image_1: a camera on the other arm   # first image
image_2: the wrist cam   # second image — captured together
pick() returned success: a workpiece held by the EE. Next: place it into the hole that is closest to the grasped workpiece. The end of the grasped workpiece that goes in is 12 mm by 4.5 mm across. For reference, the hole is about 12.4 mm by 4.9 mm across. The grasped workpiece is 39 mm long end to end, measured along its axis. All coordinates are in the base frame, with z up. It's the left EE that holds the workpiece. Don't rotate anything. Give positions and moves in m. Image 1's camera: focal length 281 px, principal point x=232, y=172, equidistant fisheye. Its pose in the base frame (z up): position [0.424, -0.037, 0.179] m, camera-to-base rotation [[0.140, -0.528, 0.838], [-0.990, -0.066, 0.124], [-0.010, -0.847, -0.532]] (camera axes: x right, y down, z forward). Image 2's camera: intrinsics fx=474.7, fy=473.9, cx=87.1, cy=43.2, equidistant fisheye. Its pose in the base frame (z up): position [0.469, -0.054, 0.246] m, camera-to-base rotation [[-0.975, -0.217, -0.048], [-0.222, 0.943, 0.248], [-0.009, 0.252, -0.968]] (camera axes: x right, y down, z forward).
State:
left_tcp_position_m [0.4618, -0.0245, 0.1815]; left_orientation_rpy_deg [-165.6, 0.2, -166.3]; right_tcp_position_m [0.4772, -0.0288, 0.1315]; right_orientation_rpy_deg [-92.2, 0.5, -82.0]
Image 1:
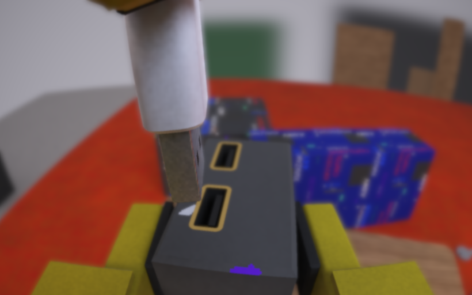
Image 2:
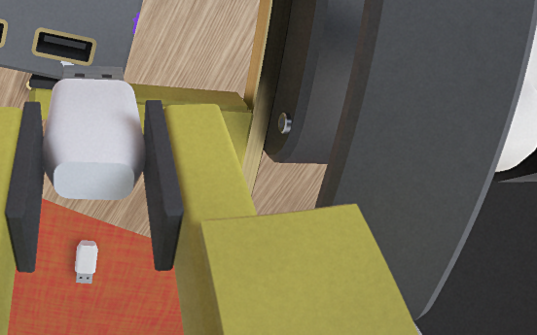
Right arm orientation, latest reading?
[-92.2, 0.5, -82.0]
